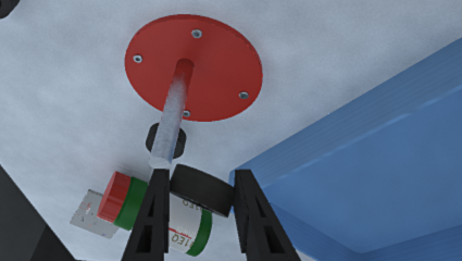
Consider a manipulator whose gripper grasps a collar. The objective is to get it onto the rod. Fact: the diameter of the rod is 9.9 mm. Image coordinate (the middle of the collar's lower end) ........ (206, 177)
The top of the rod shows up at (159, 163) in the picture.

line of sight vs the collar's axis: 83°
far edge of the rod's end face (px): (158, 170)
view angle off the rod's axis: 58°

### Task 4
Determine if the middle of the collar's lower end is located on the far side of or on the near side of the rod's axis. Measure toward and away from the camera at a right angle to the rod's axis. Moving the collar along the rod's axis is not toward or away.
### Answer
near side

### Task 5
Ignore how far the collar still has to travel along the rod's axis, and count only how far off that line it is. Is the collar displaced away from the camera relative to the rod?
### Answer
No
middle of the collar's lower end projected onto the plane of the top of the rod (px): (208, 161)
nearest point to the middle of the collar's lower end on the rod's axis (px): (155, 178)
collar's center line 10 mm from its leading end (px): (196, 202)
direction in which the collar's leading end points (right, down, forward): [0.39, -0.84, 0.38]

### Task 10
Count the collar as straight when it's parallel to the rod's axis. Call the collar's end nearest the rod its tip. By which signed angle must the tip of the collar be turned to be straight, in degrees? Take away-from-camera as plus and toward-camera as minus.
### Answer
+26°
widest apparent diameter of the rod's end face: 23 px
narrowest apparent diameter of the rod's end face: 13 px

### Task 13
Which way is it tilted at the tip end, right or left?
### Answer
right

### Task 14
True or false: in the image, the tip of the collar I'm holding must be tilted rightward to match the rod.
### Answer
False
